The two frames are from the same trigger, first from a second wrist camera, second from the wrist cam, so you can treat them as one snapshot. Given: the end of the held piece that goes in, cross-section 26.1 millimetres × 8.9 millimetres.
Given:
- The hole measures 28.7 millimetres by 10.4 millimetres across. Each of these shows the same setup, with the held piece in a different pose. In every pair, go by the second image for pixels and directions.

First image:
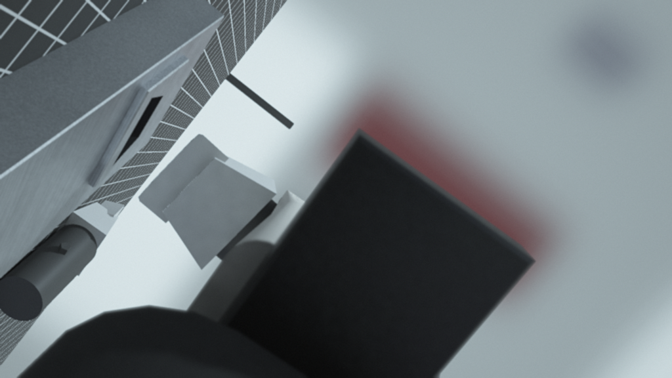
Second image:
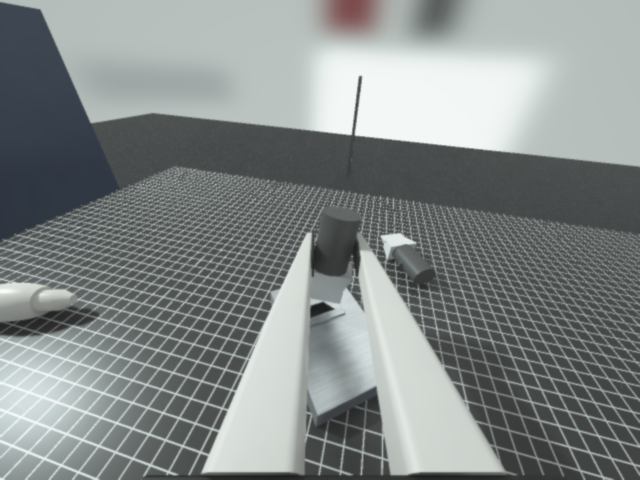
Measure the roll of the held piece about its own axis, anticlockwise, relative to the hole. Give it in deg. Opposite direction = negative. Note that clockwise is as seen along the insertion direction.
-30
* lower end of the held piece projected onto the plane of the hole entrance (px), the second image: [321, 307]

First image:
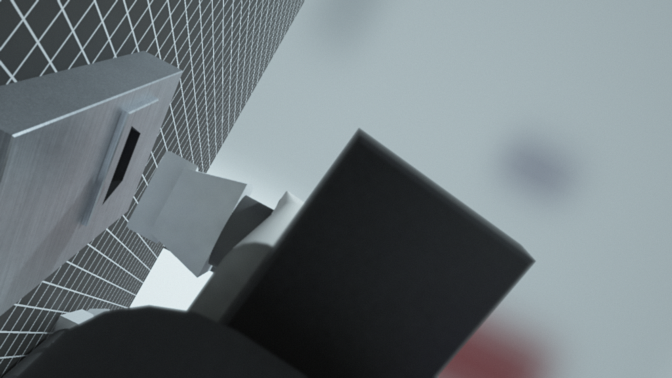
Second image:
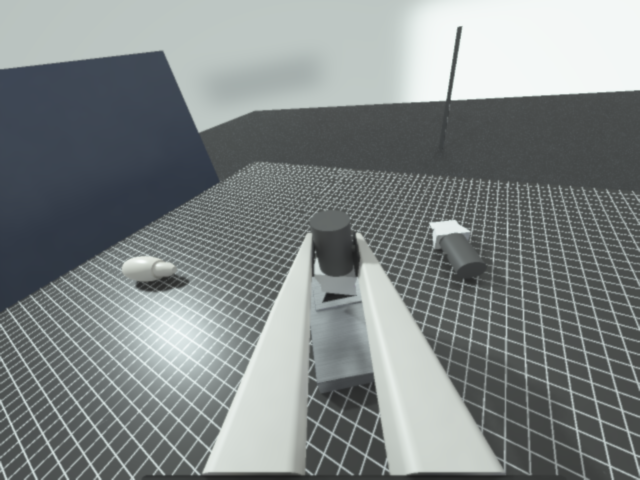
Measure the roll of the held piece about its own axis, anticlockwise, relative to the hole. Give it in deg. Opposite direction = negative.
-21
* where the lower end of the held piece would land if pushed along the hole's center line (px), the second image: [341, 298]

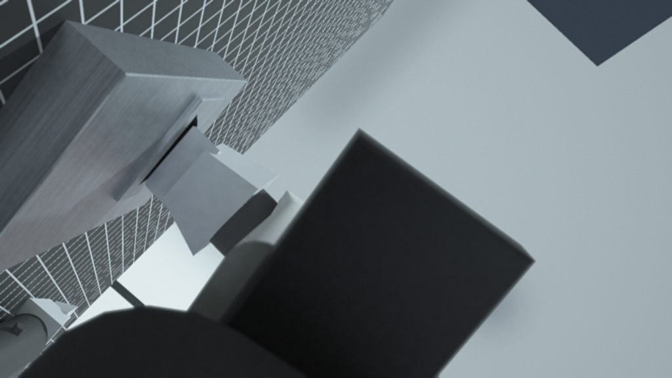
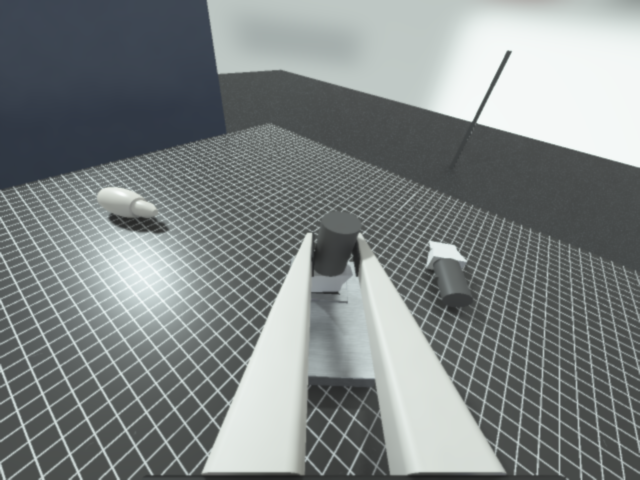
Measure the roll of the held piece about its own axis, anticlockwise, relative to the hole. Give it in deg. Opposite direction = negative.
9
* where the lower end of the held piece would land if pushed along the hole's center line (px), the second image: [322, 287]

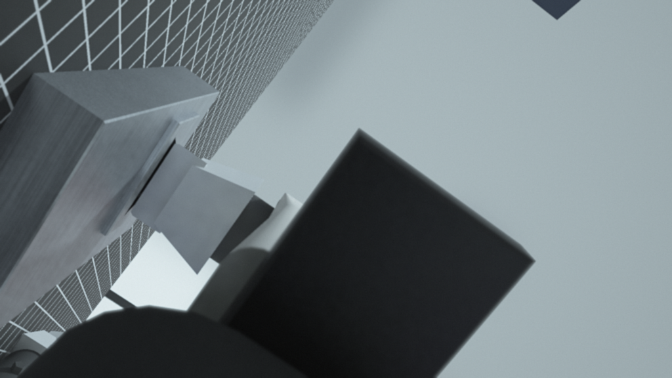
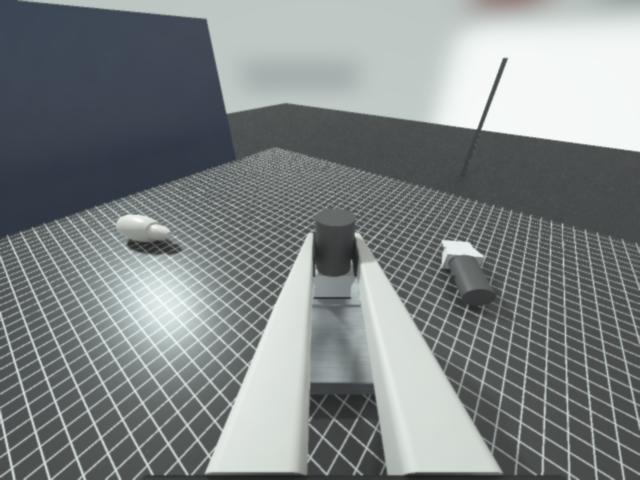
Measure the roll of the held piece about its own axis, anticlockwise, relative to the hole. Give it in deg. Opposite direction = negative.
0
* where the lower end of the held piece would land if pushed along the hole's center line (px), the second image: [332, 293]

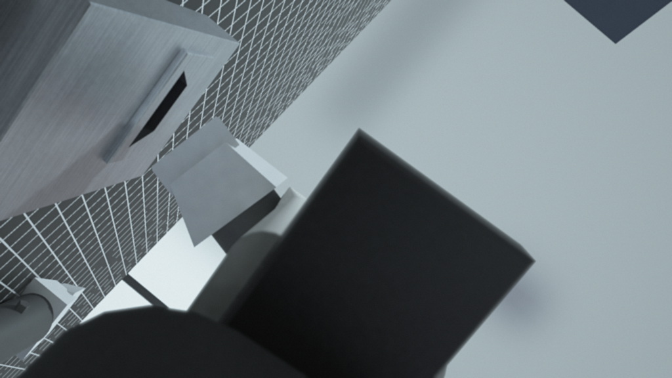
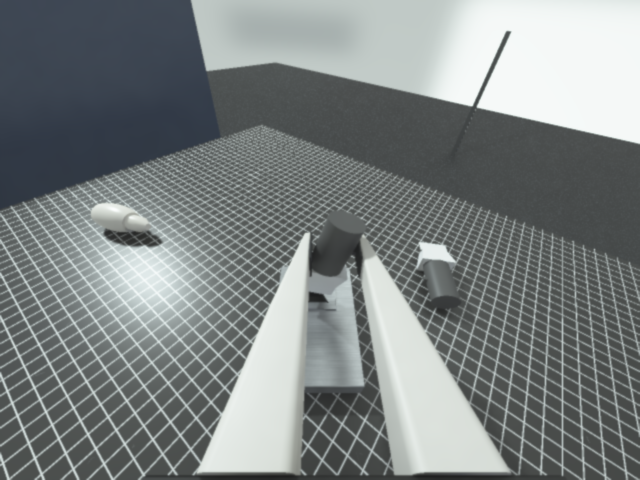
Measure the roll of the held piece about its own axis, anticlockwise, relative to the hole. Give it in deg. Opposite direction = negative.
-1
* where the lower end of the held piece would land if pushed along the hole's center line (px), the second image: [313, 296]
